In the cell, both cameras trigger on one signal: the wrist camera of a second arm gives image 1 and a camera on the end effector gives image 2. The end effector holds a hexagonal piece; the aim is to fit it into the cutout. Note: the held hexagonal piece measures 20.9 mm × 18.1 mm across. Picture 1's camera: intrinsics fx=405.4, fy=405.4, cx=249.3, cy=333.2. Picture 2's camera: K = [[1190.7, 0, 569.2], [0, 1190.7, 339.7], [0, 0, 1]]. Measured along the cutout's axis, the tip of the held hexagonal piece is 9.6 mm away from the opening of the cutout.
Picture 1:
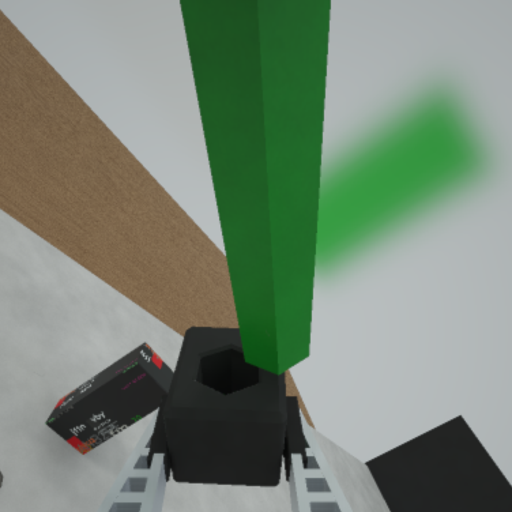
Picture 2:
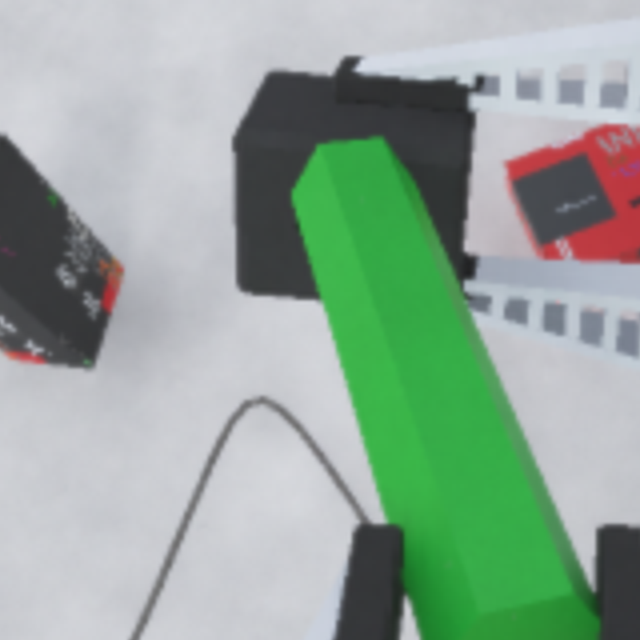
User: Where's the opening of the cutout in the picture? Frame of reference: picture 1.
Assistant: (228, 367)
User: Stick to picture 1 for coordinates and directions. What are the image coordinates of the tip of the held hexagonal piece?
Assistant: (275, 343)
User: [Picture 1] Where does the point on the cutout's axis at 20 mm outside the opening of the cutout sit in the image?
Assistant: (227, 312)
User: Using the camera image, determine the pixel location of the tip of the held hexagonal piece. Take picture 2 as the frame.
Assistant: (353, 187)
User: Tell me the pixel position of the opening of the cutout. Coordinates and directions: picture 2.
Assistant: (359, 233)
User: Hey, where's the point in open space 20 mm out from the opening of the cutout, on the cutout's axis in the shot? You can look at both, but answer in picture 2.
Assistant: (345, 288)
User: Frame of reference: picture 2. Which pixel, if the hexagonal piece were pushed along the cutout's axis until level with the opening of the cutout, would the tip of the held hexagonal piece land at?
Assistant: (360, 164)
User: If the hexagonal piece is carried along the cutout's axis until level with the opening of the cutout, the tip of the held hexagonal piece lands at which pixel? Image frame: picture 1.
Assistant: (273, 368)
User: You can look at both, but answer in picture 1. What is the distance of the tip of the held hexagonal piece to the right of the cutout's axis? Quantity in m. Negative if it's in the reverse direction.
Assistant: 0.0137
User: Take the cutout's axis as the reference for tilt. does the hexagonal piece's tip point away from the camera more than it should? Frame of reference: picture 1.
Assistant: yes
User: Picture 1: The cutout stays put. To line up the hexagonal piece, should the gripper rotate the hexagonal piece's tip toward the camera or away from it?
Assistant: Rotate the tip 18.0° toward the camera.
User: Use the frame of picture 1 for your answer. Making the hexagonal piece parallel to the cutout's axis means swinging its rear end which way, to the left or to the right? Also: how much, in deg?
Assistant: 5.7° right
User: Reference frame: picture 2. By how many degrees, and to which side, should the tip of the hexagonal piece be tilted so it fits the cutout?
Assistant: 18.8° to the right
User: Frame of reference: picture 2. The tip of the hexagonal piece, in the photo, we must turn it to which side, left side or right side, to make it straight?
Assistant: right
